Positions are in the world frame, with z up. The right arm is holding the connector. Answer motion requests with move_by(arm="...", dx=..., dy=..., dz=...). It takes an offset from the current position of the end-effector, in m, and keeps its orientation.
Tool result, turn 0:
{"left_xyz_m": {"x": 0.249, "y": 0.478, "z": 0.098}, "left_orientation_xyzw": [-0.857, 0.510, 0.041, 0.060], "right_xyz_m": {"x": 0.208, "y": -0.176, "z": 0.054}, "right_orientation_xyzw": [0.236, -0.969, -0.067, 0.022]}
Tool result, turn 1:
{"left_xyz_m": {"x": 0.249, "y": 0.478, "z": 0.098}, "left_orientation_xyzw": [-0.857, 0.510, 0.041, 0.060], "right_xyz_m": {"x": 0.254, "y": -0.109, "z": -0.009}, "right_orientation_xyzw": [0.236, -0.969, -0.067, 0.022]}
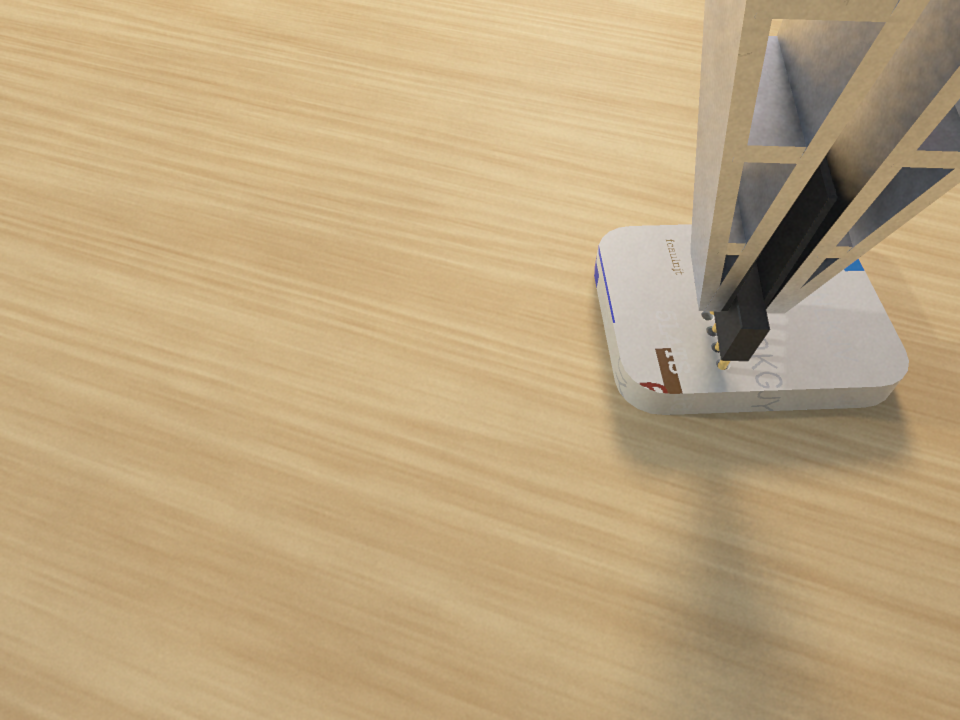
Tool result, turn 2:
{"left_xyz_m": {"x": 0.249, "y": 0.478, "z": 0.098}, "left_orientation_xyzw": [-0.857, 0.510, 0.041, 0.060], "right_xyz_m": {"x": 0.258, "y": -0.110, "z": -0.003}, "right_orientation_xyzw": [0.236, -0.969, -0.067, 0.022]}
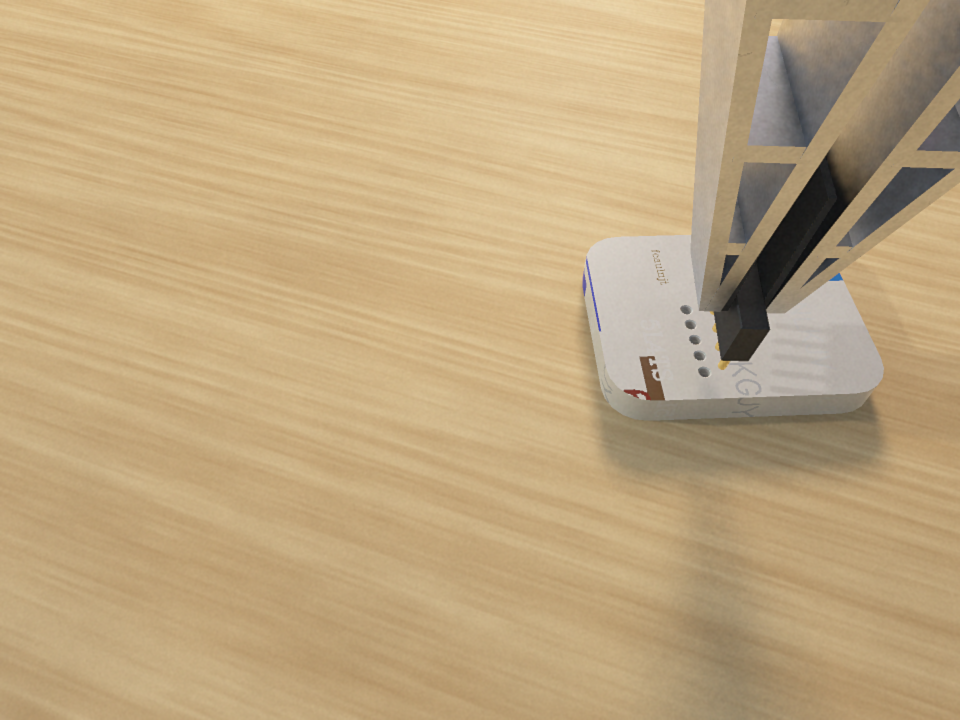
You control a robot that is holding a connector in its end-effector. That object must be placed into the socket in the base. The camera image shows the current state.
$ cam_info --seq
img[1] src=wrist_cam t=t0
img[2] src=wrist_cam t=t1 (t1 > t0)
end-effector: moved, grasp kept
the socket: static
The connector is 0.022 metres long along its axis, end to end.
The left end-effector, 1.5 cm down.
move_by(arm="left", dx=0.000, dy=0.000, dz=-0.015)
